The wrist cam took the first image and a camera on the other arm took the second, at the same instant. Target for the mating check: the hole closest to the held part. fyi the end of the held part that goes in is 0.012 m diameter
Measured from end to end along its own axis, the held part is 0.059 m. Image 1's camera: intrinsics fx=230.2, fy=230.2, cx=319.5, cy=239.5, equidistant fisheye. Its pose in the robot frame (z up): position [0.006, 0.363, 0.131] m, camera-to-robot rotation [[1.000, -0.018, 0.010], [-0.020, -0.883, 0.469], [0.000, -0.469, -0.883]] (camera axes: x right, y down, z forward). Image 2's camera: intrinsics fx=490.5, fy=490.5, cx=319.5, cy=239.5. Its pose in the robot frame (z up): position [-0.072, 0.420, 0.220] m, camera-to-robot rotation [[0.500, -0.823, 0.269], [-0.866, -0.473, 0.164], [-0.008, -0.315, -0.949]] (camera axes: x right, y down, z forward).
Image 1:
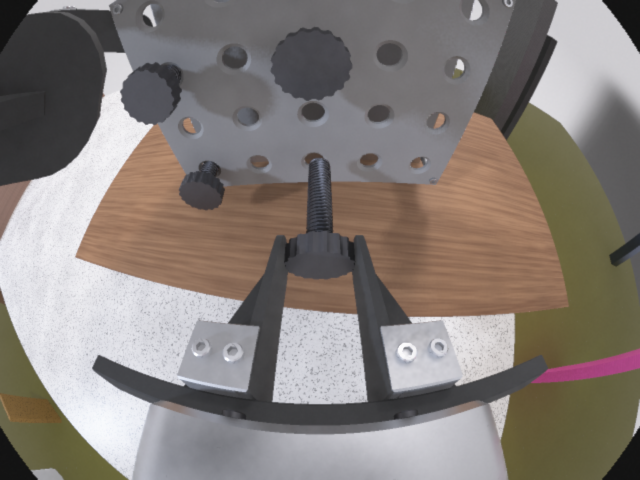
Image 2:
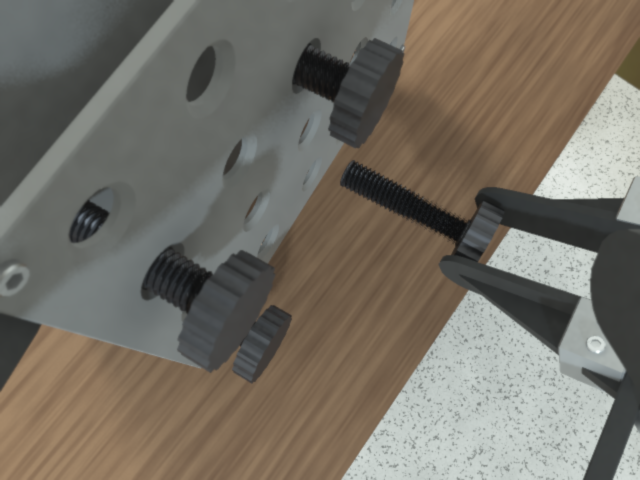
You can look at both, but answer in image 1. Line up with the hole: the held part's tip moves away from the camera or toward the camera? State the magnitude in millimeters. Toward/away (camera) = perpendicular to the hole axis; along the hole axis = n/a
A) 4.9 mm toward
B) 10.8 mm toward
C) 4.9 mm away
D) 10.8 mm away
D
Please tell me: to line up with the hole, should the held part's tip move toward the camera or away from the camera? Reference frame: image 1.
Away
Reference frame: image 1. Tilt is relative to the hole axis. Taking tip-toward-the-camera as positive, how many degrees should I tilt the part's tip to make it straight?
2 degrees
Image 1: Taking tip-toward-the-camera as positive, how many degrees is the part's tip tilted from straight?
-2 degrees
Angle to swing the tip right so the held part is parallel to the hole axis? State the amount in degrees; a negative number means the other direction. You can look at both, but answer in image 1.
-1
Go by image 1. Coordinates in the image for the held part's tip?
[319, 165]
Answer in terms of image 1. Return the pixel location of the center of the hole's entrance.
[314, 162]
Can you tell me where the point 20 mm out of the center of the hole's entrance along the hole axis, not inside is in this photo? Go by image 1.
[314, 185]
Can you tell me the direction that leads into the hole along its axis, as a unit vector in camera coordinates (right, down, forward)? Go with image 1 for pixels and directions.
[-0.02, -0.88, 0.47]
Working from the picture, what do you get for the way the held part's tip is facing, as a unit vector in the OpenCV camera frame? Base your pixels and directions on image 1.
[0.00, -0.87, 0.49]
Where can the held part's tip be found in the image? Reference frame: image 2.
[346, 172]
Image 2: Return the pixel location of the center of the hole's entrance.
[312, 174]
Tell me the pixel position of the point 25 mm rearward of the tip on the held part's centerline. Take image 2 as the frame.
[402, 201]
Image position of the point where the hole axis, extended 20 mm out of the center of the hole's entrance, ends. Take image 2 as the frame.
[353, 195]
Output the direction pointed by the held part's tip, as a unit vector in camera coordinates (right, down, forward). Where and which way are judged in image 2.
[-0.86, -0.48, 0.19]
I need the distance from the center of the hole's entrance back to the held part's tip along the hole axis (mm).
14.4
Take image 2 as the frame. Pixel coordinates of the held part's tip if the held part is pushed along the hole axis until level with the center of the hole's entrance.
[315, 156]
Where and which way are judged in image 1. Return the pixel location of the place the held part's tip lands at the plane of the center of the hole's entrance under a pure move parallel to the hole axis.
[319, 148]
